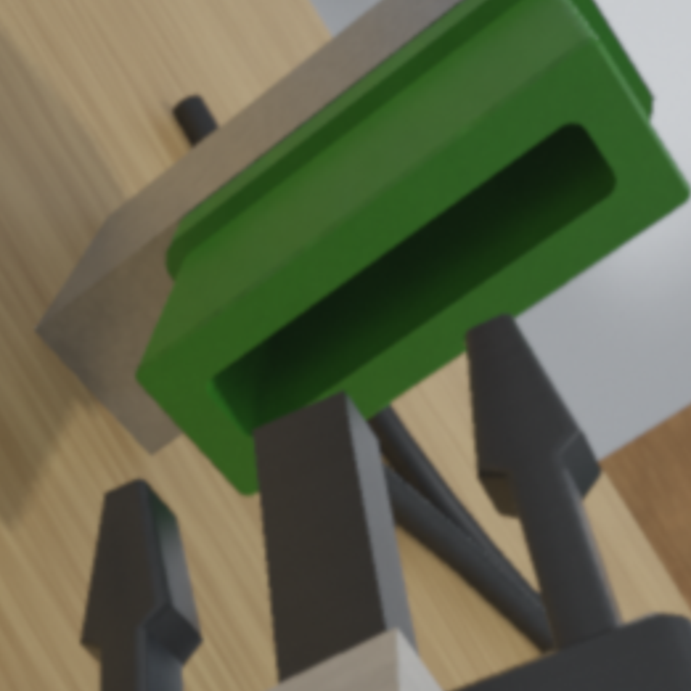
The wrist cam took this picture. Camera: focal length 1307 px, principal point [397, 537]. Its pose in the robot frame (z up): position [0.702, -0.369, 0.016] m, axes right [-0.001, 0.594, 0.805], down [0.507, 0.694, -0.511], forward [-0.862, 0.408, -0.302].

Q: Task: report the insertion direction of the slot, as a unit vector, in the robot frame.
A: [-1.00, 0.00, 0.00]
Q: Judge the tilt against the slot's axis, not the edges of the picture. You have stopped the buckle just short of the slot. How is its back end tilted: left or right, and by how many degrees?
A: Right, 9°
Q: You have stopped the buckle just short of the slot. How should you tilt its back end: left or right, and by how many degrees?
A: Left, 9°
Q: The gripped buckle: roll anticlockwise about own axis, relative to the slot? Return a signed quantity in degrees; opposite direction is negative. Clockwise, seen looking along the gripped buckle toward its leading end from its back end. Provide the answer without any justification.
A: -11
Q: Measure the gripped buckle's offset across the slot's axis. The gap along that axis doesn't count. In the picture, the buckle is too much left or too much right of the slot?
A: Too much left
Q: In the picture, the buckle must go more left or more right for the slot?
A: More right
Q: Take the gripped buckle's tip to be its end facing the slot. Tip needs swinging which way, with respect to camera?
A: Away from the camera.
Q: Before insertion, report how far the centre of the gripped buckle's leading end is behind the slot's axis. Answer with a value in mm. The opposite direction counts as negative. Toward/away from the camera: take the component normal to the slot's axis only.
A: 5.2
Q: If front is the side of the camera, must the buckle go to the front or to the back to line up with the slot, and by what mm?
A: To the front, 5.2 mm.
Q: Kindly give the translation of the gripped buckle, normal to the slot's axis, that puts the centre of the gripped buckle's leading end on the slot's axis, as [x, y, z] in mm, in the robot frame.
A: [0.0, 0.0, 8.0]
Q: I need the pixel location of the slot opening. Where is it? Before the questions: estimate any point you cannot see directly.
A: [403, 290]
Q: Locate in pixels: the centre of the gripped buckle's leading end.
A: [314, 430]
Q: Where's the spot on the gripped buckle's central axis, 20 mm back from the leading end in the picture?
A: [346, 641]
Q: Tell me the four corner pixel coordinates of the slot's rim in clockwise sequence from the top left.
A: [199, 385], [576, 114], [623, 186], [251, 443]
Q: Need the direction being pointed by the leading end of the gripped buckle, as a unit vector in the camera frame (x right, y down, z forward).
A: [-0.14, -0.71, 0.69]
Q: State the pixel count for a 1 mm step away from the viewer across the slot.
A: 11.7
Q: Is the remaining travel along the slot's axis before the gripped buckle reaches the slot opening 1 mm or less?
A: no
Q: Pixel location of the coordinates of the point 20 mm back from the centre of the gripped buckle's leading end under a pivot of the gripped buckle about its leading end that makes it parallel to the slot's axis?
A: [296, 577]
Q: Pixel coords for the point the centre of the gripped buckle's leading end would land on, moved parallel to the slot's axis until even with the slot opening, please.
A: [325, 344]
